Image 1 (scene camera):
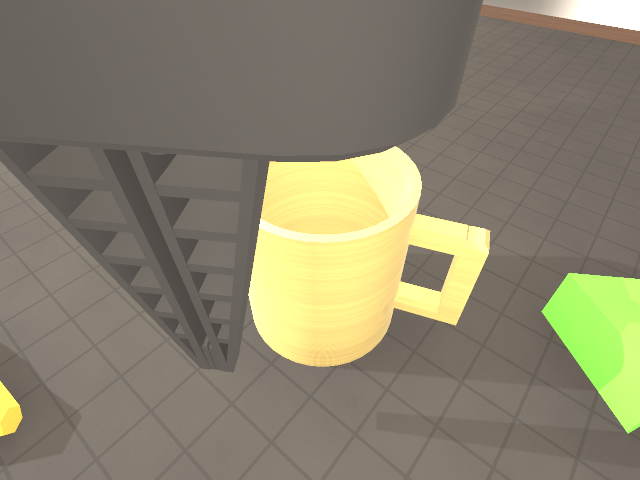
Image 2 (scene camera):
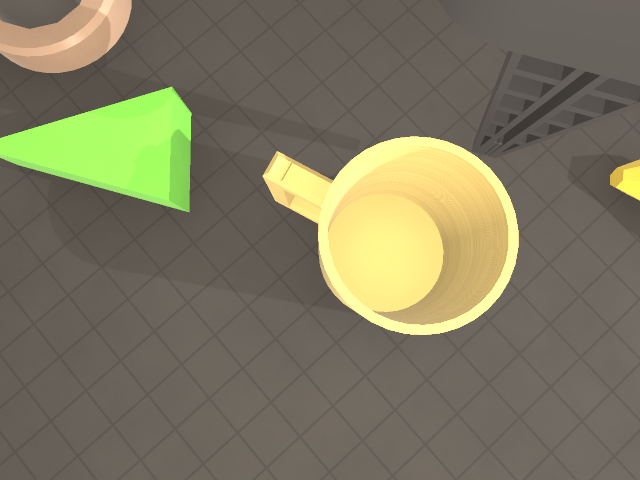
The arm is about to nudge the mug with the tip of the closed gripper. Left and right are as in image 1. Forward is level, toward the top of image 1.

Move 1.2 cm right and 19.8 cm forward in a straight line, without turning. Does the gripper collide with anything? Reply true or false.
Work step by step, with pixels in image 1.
Path of the gripper's tip: (219, 361) to (287, 108)
Height above the table: 3.8 cm to 3.8 cm
After 2.1 cm, a finger hits the mug at (262, 228).
Answer: true
